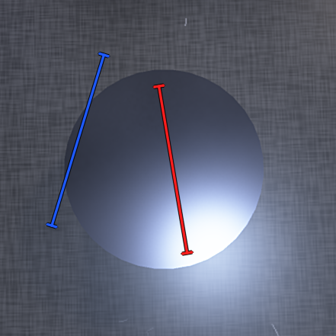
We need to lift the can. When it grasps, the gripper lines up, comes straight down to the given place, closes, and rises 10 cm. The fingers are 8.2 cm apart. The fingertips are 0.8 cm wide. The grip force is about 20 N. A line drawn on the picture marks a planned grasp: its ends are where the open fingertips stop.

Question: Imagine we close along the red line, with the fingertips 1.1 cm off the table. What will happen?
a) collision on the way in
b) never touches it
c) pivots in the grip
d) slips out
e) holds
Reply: a
